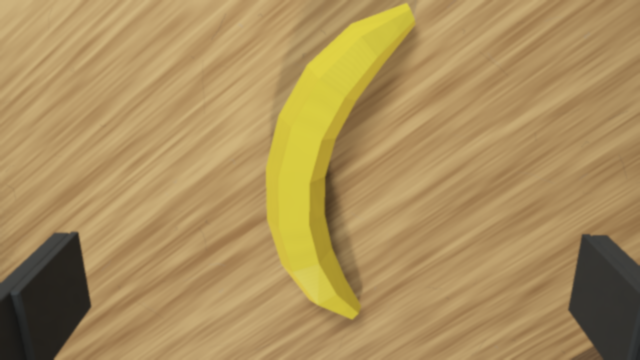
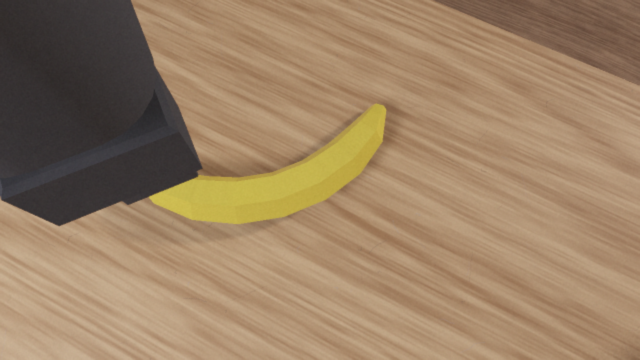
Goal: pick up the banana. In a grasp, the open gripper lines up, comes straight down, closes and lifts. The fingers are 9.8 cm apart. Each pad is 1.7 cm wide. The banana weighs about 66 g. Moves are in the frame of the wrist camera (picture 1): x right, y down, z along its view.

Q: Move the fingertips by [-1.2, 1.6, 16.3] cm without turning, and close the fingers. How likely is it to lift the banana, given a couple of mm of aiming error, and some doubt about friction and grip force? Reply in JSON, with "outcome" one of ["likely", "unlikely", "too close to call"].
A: {"outcome": "too close to call"}

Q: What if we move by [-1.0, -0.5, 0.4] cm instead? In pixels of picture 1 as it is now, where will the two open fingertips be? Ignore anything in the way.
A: [47, 242] and [517, 244]

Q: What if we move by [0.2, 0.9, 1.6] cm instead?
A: [125, 295] and [549, 297]

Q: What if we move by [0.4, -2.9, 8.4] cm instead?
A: [197, 149] and [474, 149]

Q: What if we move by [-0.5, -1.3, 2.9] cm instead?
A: [116, 200] and [502, 201]

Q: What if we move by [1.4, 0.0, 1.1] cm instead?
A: [169, 261] and [615, 264]

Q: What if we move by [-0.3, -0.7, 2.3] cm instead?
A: [115, 223] and [517, 225]
